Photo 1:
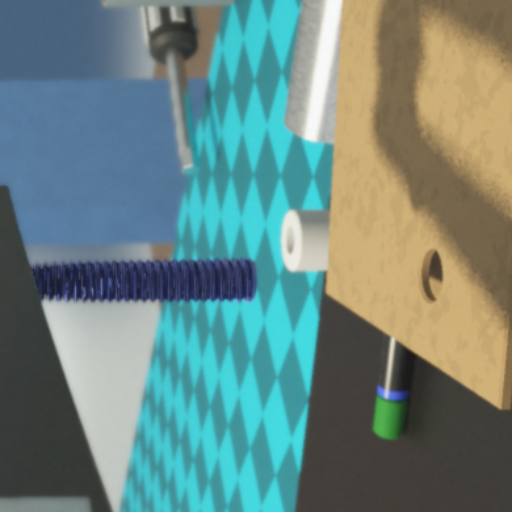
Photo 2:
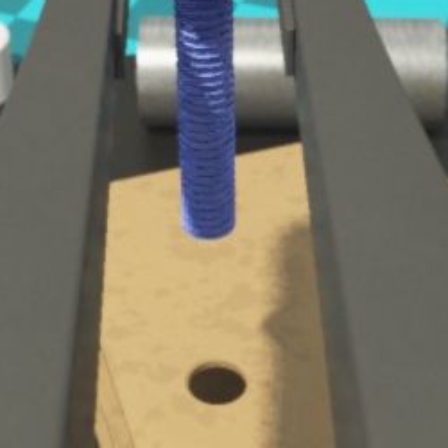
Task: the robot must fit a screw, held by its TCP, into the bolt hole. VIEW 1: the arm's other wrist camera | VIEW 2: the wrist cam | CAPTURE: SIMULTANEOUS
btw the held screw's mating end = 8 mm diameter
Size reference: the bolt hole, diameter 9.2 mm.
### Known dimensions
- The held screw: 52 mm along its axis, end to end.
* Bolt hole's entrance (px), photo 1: (429, 274)
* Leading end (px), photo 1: (251, 280)
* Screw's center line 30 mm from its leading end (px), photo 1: (79, 281)
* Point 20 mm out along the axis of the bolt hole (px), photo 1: (314, 276)
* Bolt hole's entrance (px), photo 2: (217, 380)
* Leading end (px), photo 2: (209, 223)
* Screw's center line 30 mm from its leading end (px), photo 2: (204, 48)
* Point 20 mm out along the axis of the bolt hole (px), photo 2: (214, 281)
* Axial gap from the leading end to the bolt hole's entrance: 30.8 mm
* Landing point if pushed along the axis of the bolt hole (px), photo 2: (213, 380)
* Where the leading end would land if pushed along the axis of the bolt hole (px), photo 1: (429, 277)
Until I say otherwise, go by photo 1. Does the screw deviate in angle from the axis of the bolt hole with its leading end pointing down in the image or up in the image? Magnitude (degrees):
0°
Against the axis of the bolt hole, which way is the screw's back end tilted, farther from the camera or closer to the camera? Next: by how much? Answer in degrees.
0°
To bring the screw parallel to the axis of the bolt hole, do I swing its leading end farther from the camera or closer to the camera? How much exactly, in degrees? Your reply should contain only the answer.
0°
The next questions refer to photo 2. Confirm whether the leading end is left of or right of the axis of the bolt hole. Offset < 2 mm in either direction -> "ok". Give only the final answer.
ok
